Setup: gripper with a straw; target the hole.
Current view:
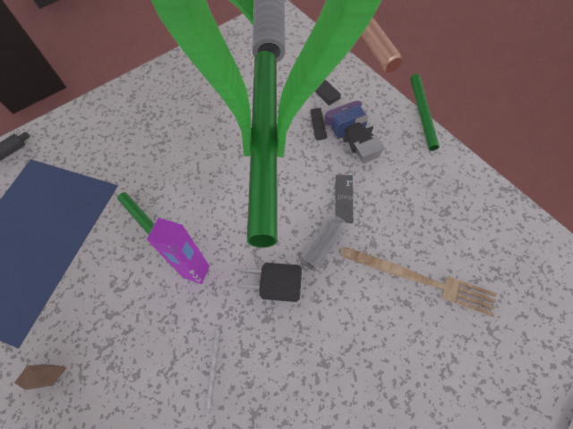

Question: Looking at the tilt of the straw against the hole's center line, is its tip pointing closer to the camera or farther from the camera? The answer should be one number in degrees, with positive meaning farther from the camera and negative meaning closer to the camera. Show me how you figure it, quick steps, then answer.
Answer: Tip at [265, 60]
50 mm back along its center line: [263, 145]
If it were straight, that would be at [264, 159]
The difference has a component of 11.6 px closer to the camera
At about 1.33 px/mm, that's 11.6 / 1.33 = 8.7 mm
Its tail end leans asin(8.7 / 50) = 10° that way, so its tip points farther from the camera
So: 10

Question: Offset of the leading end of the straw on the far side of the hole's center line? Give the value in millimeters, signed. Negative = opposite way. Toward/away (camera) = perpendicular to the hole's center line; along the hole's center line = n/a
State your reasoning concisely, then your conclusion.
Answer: Tip at [265, 60], hole at [268, 52]
Gap along the axis ≈ 5.5 mm
Pushed straight in, it lands at [265, 51]
Its miss has a component of 0.6 px closer to the camera
Scale that way ≈ 1.71 px/mm
Offset = 0.6 / 1.71 = 0.4 mm
So: -0.4

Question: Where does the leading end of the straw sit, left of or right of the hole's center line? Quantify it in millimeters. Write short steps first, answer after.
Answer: Tip at [265, 60], hole at [268, 52]
Gap along the axis ≈ 5.5 mm
Pushed straight in, it lands at [265, 51]
Its miss has a component of 3.3 px left
Scale that way ≈ 2.21 px/mm
Offset = 3.3 / 2.21 = 1.5 mm
So: Left, 1.5 mm
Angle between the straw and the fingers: 80°
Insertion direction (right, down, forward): [0.00, -0.94, 0.35]
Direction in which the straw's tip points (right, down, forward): [-0.01, -0.86, 0.51]
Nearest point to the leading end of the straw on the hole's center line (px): [268, 61]
